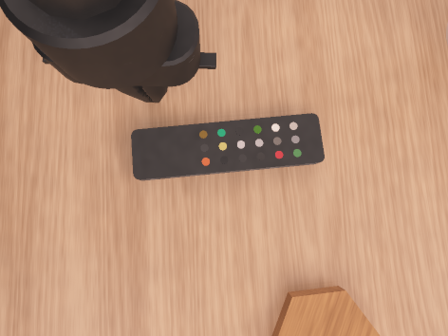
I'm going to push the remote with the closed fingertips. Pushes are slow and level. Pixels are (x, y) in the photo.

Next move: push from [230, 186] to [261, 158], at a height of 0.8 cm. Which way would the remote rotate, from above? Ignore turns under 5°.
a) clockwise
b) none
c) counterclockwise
c
